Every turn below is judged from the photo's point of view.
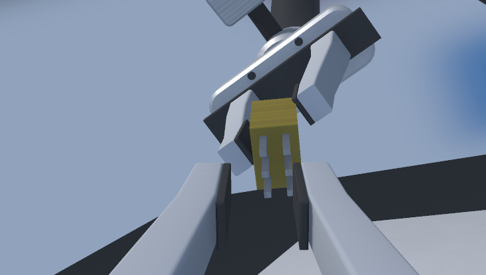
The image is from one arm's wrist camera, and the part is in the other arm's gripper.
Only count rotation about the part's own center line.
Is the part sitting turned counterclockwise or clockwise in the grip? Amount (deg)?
Clockwise, 31°
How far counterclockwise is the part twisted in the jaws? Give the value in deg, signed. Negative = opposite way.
-31
